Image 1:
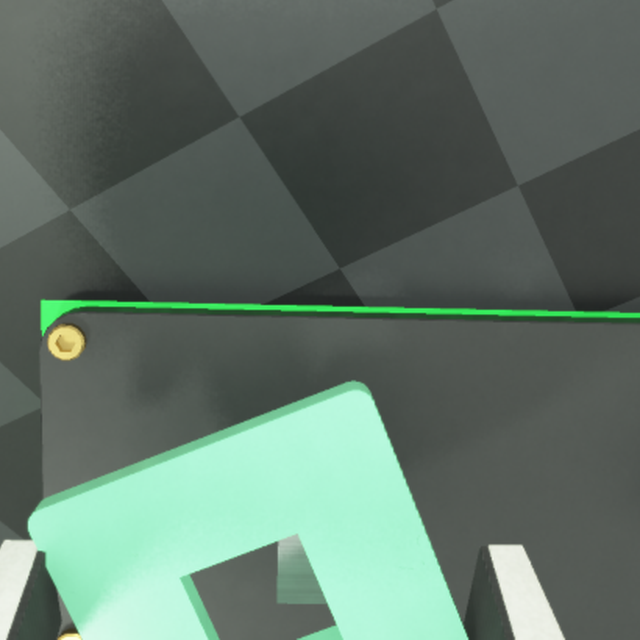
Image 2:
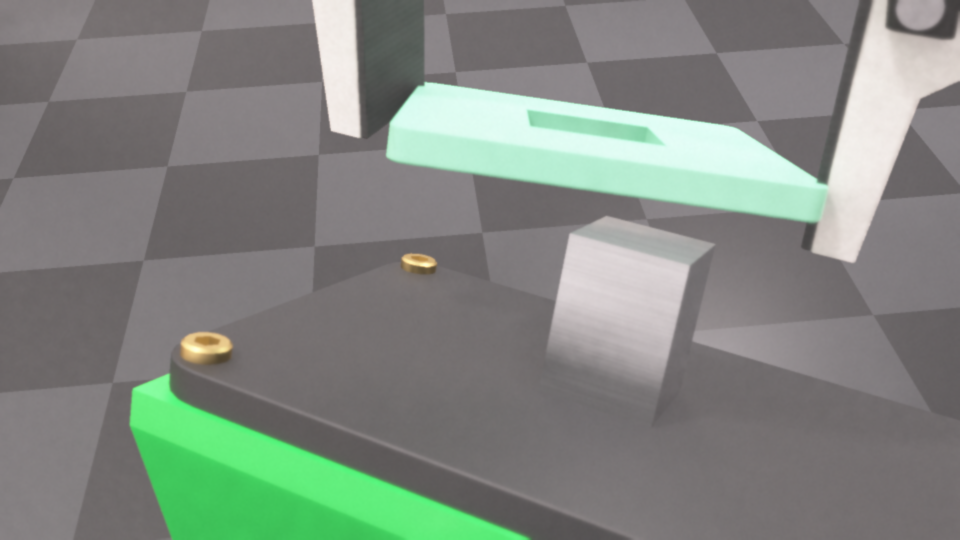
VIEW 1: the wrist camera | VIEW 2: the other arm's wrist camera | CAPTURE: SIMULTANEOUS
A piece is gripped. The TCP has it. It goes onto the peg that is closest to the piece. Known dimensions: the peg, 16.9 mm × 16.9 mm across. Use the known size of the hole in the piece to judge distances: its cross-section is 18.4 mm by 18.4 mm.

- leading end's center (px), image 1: (263, 592)
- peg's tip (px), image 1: (329, 556)
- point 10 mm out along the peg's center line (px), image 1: (333, 592)
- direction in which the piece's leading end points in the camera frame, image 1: [-0.01, -0.17, 0.99]
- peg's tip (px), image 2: (645, 238)
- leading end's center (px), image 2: (587, 155)
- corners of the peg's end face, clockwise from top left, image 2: (569, 233), (606, 215), (715, 244), (689, 265)
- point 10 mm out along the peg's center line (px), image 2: (660, 170)
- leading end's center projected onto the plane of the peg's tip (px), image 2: (574, 220)
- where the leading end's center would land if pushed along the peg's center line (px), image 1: (264, 557)

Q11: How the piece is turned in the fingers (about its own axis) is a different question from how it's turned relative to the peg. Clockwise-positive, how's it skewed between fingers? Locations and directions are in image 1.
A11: -23.4°

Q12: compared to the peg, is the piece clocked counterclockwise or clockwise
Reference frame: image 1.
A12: counterclockwise

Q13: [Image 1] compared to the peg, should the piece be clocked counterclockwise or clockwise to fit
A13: clockwise

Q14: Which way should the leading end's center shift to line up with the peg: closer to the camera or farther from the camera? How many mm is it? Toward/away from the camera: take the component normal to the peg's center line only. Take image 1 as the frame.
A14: 0.5 mm farther

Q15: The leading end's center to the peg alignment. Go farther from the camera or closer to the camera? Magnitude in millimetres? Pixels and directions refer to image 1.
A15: 0.5 mm farther

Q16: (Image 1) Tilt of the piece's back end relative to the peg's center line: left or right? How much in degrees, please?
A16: 1.4 deg left

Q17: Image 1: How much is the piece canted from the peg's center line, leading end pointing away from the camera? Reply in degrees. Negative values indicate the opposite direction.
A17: -0.5

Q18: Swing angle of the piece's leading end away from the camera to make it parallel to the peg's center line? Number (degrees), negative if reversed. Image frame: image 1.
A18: 0.5

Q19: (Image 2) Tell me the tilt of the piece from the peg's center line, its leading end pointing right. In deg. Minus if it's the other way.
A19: 1.5

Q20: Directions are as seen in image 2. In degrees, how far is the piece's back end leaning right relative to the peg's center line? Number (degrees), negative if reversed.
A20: -1.5
